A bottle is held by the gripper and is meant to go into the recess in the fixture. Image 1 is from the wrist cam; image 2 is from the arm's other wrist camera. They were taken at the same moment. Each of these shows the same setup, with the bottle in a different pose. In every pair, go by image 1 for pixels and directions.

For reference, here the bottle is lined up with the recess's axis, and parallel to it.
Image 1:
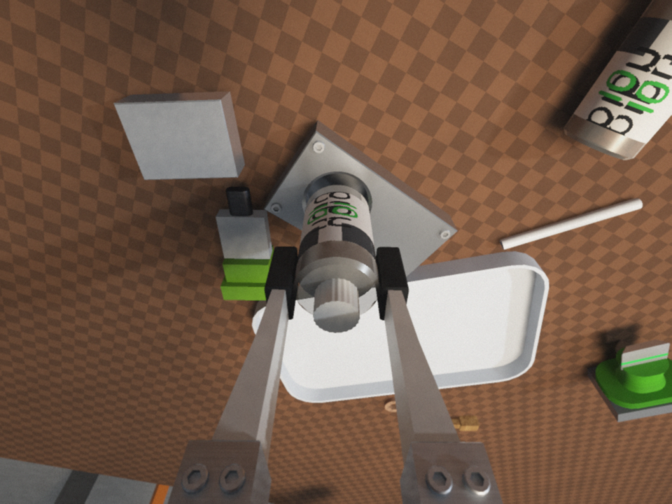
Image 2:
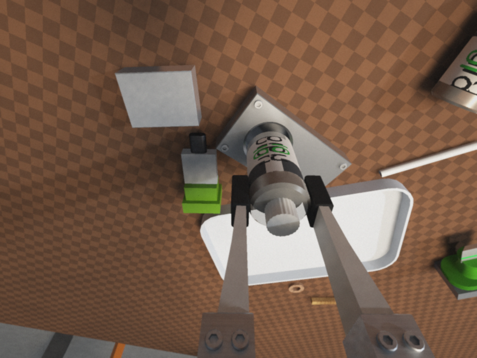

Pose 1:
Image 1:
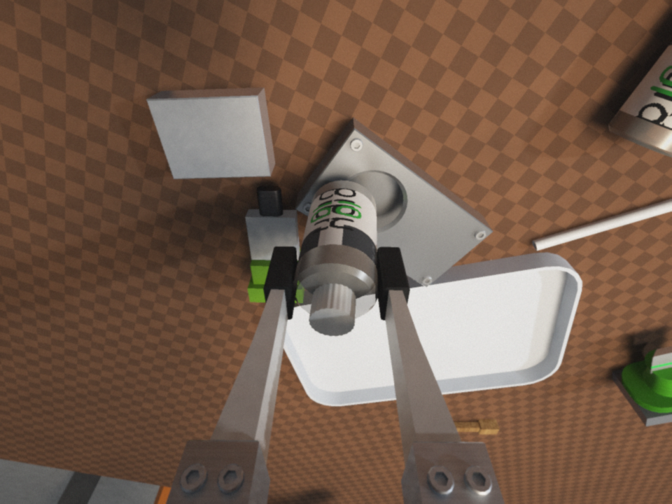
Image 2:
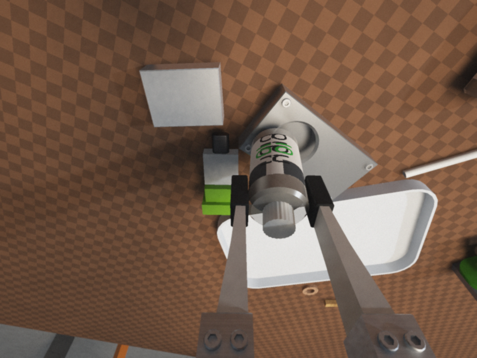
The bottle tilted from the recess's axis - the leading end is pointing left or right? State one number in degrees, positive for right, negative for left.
5
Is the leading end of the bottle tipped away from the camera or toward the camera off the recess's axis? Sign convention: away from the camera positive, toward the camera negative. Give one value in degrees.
-5

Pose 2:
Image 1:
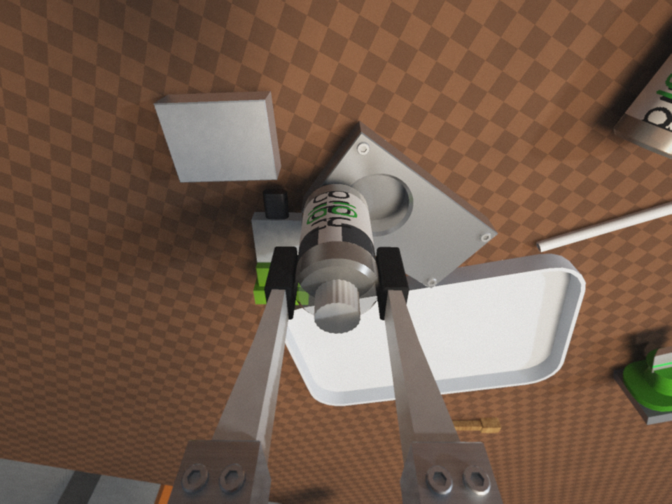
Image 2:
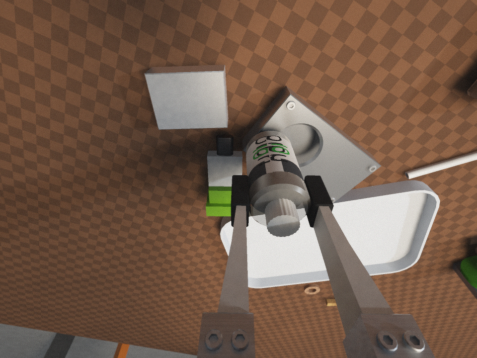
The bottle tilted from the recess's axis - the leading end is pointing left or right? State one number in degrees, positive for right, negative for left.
0
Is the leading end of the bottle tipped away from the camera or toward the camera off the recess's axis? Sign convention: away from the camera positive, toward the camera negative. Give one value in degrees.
-1

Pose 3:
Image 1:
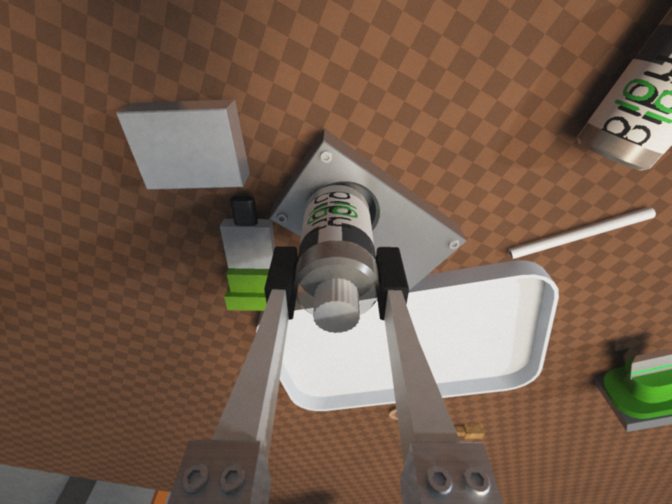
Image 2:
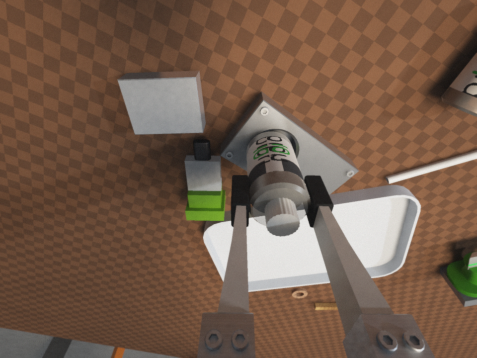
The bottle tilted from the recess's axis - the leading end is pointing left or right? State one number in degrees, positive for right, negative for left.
0
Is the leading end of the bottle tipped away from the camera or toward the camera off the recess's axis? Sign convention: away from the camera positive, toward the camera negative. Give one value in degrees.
0

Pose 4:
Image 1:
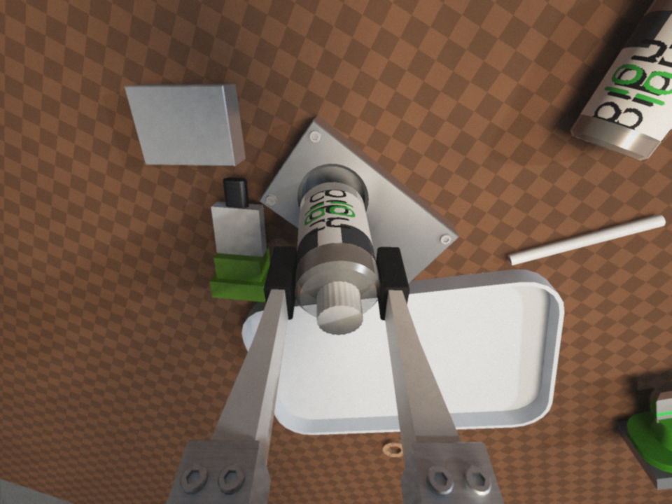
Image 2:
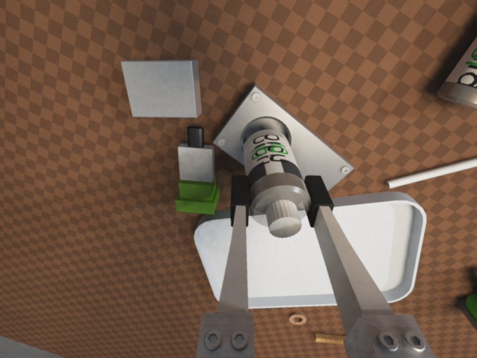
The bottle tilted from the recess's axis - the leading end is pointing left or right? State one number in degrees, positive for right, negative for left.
-11
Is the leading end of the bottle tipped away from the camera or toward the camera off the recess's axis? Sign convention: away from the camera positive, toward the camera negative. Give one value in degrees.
-9

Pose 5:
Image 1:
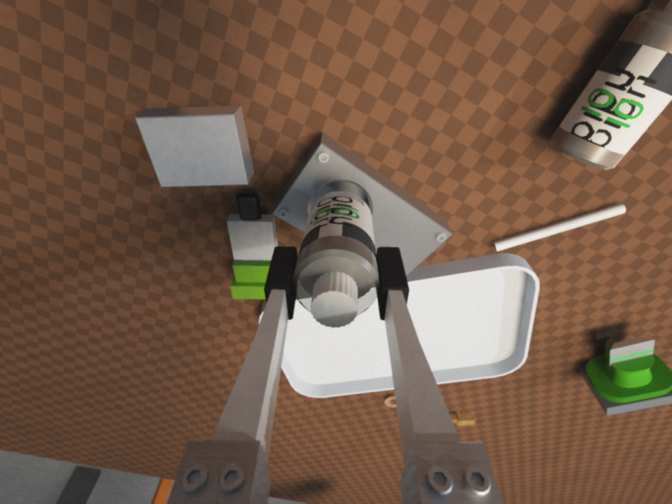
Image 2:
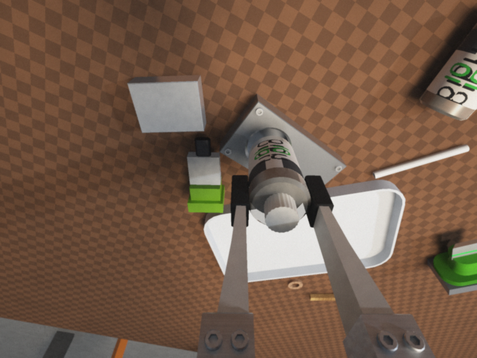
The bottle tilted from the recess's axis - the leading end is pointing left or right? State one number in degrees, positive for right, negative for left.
2
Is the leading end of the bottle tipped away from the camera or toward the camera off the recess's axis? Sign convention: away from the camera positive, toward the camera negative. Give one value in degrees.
6
